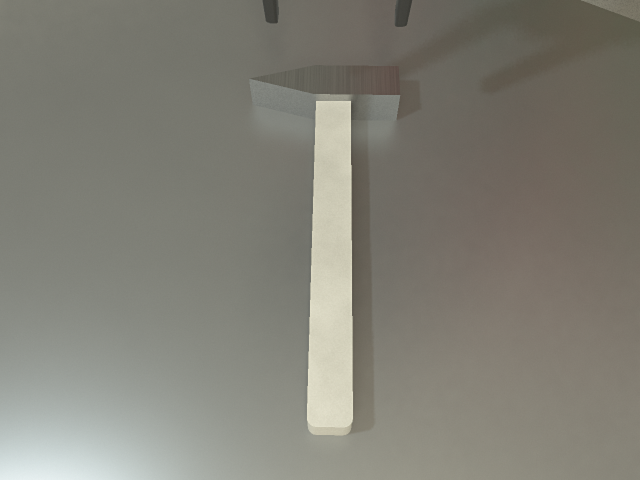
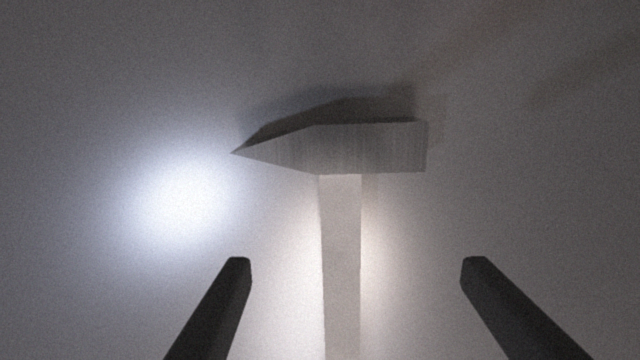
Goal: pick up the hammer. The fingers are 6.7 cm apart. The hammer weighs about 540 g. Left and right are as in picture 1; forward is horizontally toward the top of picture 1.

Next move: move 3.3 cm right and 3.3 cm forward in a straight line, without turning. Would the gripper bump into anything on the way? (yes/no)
no
